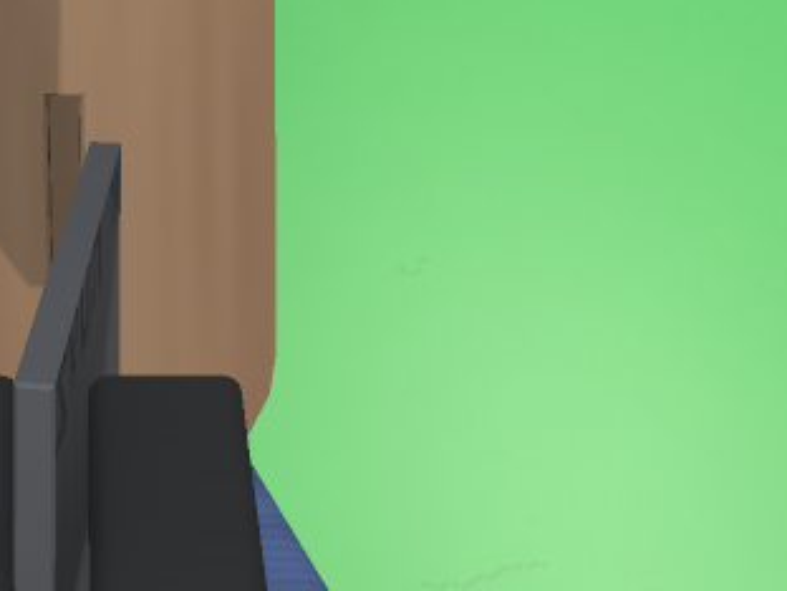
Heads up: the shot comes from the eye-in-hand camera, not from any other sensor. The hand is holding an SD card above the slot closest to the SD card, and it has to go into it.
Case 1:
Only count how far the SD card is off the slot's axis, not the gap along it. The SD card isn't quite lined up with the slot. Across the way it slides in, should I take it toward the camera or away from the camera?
away
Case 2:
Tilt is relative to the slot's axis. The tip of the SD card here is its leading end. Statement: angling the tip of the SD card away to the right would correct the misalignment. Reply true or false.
false
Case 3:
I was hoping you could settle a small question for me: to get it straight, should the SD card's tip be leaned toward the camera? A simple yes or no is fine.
Yes
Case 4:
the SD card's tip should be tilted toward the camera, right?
yes
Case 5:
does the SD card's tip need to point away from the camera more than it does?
no
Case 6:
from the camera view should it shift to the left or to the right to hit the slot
to the left
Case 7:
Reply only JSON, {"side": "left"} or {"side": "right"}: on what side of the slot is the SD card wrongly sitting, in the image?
{"side": "right"}
